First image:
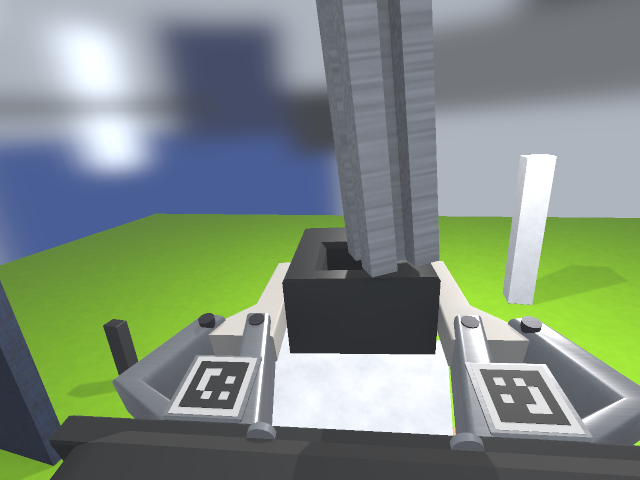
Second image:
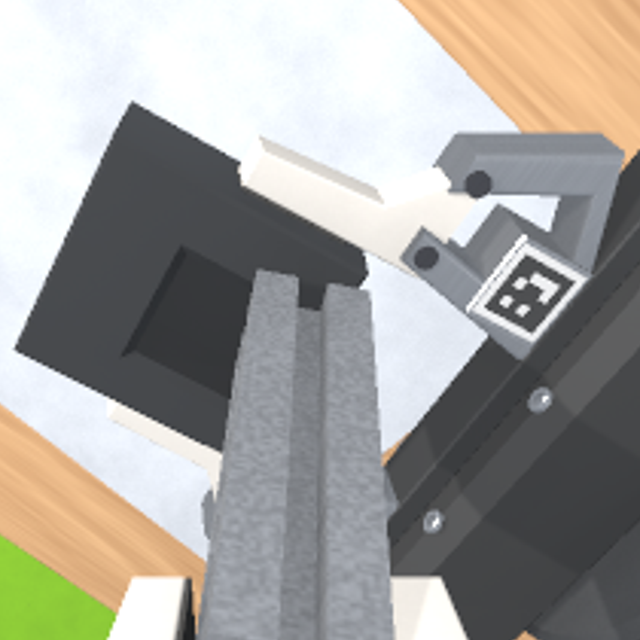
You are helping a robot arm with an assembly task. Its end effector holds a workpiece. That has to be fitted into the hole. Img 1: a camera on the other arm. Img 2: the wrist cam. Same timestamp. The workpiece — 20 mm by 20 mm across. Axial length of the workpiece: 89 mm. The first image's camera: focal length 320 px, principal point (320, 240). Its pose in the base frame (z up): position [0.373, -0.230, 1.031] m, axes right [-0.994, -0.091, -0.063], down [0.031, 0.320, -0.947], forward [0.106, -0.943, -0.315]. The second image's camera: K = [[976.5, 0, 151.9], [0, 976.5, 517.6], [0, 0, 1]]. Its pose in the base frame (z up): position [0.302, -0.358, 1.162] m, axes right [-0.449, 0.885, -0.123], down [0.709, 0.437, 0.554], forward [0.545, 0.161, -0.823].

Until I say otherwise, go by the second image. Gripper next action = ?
Swing the workpiece's tail end 2° right and 4° to the near side, pivoting on its tip. Turn it 18° clockwise, as seen from its tail end. Shift the workpiece 16.6 mm left and 3.1 mm to the far side. Then slide it straight in.
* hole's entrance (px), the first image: (354, 253)
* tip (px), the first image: (390, 256)
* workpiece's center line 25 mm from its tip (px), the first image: (383, 172)
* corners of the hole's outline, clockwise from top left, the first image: (326, 243), (383, 242), (390, 266), (321, 267)
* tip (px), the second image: (300, 330)
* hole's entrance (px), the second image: (209, 335)
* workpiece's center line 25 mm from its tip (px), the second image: (296, 404)
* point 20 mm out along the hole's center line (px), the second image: (203, 383)
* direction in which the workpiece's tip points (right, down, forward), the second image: [0.14, -0.62, 0.77]
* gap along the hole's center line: 4.4 mm
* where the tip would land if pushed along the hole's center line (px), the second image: (299, 321)
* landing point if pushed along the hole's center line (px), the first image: (390, 269)
